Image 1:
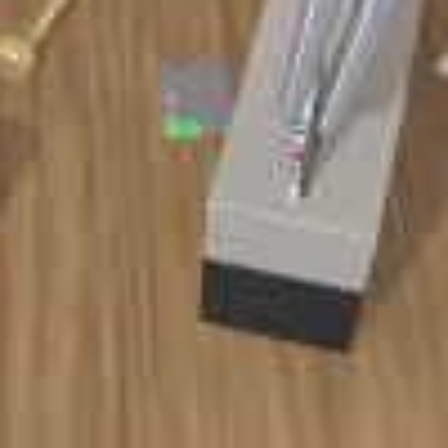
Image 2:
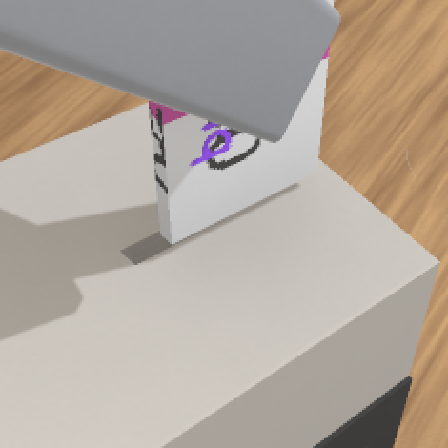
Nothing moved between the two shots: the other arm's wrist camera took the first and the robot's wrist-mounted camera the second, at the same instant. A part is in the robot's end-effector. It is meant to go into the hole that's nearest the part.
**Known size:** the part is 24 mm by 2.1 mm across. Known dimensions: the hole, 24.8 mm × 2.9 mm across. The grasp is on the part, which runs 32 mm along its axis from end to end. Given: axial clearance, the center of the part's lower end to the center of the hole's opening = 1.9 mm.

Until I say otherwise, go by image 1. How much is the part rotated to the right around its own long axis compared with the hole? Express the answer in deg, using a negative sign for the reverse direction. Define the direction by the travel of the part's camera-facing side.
-1

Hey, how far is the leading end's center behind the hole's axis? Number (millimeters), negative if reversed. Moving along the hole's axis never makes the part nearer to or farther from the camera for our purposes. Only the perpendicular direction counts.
-3.9

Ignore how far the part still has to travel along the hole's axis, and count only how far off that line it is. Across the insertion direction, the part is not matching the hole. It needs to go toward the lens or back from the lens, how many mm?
Back from the lens, 3.9 mm.

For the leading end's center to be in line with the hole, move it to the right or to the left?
Right

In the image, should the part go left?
No
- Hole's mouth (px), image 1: (311,159)
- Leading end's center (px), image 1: (301,165)
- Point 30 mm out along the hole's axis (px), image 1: (321,91)
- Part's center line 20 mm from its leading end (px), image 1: (308,121)
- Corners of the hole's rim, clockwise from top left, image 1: (314,121), (325,123), (307,198), (296,196)
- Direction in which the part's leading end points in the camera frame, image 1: [0.05, 0.61, 0.79]
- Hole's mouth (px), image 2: (208,216)
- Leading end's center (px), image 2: (243,202)
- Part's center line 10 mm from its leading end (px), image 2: (244,145)
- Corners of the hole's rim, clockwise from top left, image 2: (119,251), (273,173), (288,186), (135,265)
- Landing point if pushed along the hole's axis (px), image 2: (243,212)
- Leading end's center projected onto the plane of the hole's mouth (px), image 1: (301,170)
